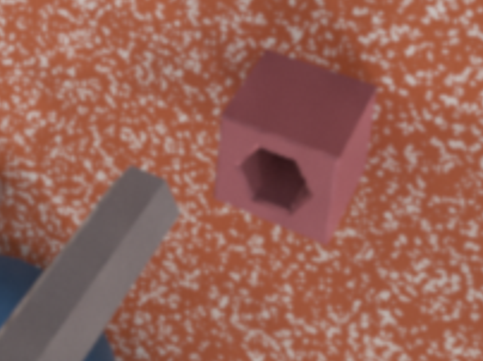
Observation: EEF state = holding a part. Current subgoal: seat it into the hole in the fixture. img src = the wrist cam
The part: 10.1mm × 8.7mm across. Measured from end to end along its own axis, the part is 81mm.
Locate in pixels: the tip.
[147, 196]

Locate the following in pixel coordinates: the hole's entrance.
[272, 180]

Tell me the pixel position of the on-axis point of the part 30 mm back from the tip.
[37, 349]

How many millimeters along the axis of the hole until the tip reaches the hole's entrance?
18.2 mm

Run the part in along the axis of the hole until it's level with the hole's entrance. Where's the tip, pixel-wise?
[199, 122]

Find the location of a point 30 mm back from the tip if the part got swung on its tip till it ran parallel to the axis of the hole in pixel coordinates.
[37, 349]

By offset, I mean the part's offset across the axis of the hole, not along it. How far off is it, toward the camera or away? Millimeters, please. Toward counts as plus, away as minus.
+0.9 mm

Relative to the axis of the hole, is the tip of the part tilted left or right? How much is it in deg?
0°
